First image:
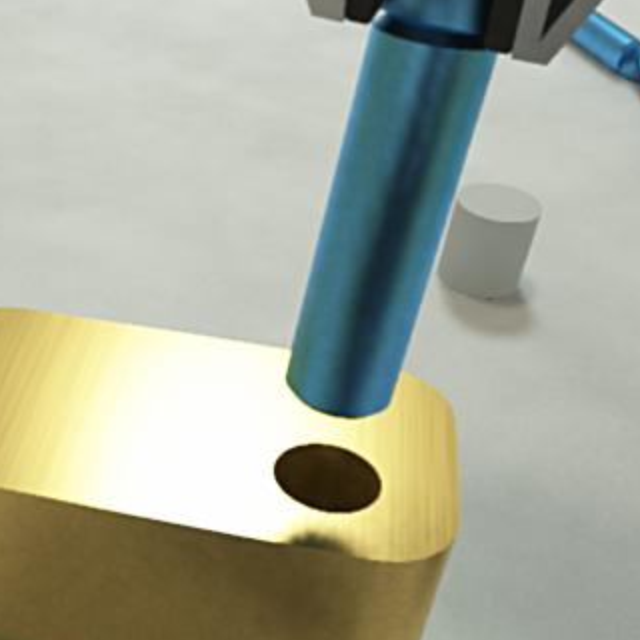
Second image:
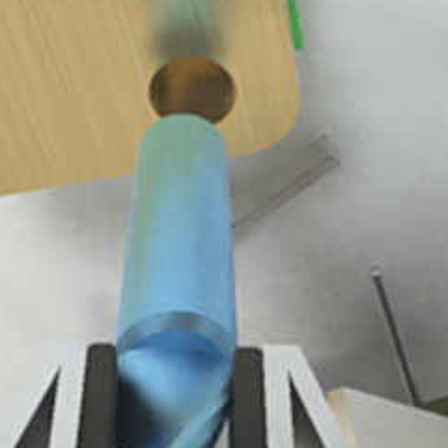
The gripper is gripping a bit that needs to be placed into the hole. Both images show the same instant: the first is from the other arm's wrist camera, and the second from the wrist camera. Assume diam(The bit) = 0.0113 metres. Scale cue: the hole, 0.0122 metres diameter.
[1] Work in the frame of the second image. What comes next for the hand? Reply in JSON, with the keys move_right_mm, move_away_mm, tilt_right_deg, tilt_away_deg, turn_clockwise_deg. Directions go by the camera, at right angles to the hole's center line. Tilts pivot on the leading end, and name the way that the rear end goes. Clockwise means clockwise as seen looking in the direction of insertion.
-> {"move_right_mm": 0.9, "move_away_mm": -0.8, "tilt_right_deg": -1, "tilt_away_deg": 8, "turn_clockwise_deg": 0}
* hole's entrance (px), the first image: (326, 476)
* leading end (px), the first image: (334, 396)
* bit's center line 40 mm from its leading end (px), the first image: (441, 12)
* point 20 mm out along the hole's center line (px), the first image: (361, 330)
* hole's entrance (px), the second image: (192, 93)
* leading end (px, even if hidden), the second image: (182, 149)
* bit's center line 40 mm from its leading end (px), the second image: (175, 375)
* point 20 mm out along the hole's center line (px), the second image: (188, 188)
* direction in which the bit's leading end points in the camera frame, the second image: [-0.01, -0.44, 0.90]
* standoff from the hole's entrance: 11.5 mm
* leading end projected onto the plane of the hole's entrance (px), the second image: (185, 98)
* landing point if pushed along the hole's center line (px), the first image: (316, 478)
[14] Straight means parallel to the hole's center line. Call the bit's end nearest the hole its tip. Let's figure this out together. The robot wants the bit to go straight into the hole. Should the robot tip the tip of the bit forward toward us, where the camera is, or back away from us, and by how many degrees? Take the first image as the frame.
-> Back away from us, 8 degrees.
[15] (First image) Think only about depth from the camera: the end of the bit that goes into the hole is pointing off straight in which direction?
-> Toward the camera
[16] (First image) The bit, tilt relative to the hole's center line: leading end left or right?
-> left
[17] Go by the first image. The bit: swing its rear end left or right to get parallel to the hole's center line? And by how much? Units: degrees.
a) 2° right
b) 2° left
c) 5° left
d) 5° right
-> b
